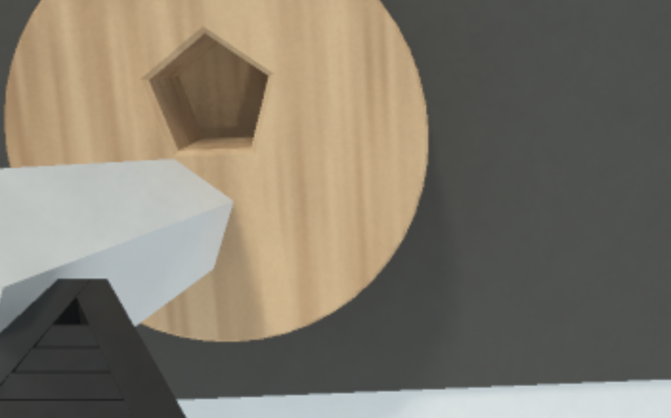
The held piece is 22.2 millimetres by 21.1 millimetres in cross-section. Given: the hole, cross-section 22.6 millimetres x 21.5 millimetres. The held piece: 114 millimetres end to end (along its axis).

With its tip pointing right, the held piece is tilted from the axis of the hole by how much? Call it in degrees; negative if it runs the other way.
-2

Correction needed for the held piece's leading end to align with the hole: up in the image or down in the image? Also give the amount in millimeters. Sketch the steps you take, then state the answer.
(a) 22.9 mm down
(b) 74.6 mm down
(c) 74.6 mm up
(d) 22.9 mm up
Tip at [176, 220], hole at [209, 98]
Gap along the axis ≈ 1.4 mm
Pushed straight in, it lands at [177, 218]
Its miss has a component of 120.5 px down in the image
Scale that way ≈ 5.26 px/mm
Offset = 120.5 / 5.26 = 22.9 mm
=> d

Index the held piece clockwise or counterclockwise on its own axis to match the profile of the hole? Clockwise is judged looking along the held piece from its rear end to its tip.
Counterclockwise

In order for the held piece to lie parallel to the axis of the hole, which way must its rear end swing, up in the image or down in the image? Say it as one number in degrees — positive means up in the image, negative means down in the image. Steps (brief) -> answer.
Tip at [176, 220]
50 mm back along its center line: [101, 246]
If it were straight, that would be at [92, 283]
The difference has a component of 36.6 px up in the image
At about 6.94 px/mm, that's 36.6 / 6.94 = 5.3 mm
Its rear end leans asin(5.3 / 50) = 6° that way, so its tip points down in the image
=> -6

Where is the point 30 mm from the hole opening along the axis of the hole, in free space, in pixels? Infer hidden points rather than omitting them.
[170, 109]

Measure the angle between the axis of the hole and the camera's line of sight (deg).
12 deg

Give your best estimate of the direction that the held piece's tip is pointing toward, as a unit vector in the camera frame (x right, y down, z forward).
[-0.03, -0.14, 0.99]
